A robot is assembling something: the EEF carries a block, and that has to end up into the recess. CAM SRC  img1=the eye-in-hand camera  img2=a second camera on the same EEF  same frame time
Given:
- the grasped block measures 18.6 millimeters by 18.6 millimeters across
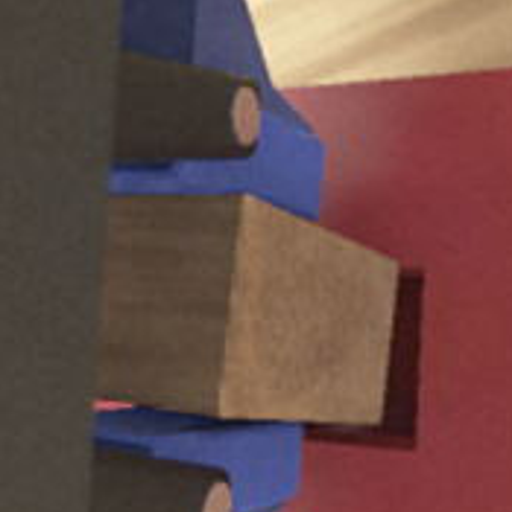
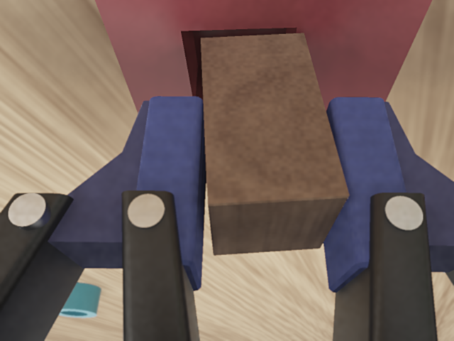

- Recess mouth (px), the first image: (336, 355)
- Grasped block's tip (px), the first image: (317, 337)
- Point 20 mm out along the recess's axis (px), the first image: (252, 355)
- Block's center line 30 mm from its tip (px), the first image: (167, 303)
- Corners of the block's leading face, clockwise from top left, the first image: (259, 256), (399, 262), (380, 423), (242, 406)
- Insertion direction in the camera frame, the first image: [0.44, -0.01, 0.90]
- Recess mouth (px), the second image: (239, 72)
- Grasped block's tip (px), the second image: (250, 74)
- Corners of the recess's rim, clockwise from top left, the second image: (180, 30), (296, 27), (286, 106), (194, 108)
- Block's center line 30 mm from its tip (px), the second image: (269, 207)
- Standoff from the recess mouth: 2.1 mm
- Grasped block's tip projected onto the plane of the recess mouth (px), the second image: (249, 66)
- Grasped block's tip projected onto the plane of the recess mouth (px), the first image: (325, 337)
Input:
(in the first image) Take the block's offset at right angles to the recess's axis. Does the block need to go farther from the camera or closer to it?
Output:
Closer to the camera, by 1.5 mm.
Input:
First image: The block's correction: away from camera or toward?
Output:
Toward the camera.
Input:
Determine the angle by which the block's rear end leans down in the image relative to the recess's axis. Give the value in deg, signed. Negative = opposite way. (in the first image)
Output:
-5
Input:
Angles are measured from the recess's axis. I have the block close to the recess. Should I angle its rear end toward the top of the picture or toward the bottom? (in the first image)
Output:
Bottom
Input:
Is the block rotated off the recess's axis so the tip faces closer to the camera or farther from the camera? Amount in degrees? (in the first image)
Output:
Closer, 1 degree
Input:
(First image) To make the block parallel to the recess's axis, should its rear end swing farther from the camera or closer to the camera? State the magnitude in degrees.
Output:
Closer, 1 degree
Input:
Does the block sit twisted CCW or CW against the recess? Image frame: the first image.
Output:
It sits twisted 2° CW.
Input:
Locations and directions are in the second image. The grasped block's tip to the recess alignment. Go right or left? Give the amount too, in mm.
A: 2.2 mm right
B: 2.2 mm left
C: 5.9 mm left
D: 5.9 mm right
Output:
B
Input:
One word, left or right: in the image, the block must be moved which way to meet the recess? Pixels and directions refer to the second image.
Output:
left
